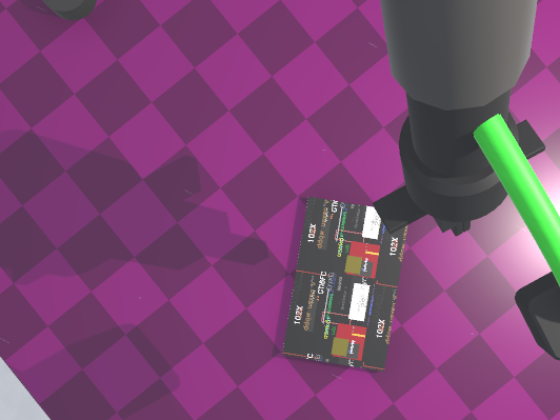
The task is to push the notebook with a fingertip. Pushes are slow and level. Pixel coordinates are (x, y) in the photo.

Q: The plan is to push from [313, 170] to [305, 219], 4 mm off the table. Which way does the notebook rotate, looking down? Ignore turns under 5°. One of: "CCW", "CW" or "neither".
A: CCW
